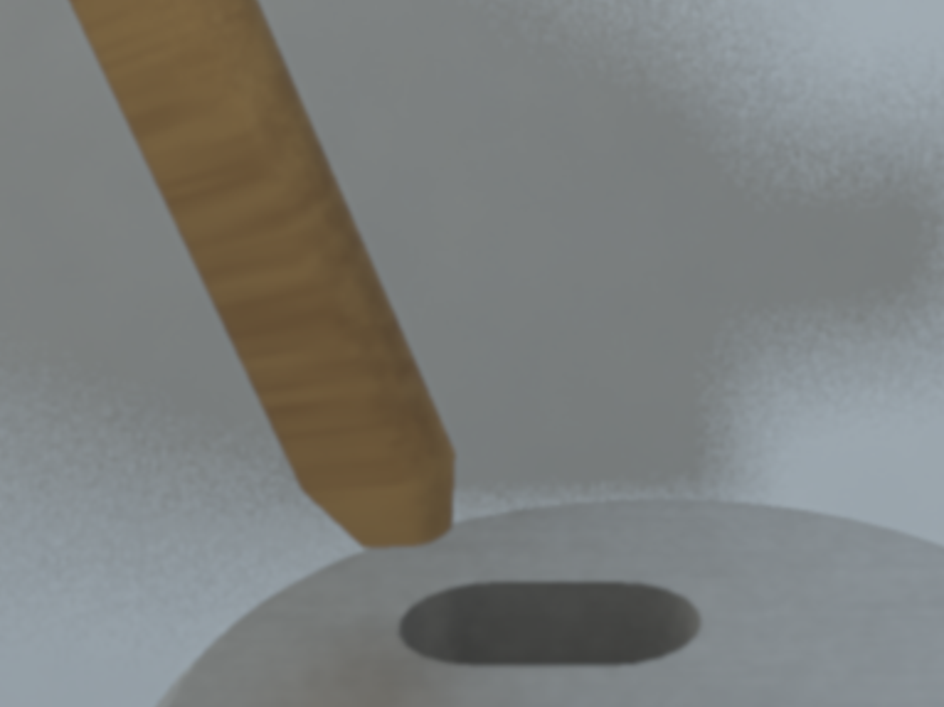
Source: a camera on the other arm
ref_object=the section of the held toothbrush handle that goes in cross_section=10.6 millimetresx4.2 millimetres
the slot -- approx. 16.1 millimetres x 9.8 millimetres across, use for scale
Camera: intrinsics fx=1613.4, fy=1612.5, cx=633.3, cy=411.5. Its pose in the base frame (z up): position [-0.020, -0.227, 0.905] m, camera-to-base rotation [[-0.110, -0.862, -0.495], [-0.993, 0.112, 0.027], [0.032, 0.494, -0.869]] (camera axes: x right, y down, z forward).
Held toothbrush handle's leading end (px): x=406, y=535
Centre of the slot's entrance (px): x=550, y=621
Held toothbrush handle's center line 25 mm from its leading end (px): x=207, y=99
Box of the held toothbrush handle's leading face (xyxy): [361, 522, 452, 548]
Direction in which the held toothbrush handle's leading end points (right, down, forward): [0.35, 0.88, 0.32]
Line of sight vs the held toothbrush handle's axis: 70.8°
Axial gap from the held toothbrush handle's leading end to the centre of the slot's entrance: 3.9 mm
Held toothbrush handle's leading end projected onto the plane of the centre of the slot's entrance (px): x=411, y=600
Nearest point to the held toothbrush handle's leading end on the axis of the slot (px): x=547, y=555
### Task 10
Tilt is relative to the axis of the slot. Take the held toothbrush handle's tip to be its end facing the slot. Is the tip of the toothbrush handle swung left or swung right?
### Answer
It's swung right.
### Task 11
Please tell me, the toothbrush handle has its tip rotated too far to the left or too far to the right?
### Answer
Too far to the right.
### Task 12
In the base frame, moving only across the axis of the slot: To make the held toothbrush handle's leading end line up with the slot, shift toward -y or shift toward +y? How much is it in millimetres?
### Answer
-y, 7.7 mm
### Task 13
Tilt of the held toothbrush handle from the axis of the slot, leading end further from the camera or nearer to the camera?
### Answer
Nearer
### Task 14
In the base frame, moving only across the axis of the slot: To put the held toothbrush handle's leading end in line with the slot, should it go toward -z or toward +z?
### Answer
+z
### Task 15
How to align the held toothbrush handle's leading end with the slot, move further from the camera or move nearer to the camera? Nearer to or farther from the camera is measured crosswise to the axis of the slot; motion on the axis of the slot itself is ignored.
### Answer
Nearer
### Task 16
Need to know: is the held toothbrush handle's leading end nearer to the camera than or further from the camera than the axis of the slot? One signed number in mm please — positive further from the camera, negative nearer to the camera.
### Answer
3.8
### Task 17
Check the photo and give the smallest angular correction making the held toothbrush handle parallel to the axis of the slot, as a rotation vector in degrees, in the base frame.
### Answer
[-3, 0, -19]
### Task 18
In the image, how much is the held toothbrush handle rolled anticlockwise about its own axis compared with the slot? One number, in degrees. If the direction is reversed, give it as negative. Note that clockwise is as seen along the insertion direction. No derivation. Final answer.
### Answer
-31.4
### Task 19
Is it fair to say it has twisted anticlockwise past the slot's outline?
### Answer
No
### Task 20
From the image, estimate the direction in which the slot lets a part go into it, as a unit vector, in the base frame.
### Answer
[-0.98, 0.09, 0.17]
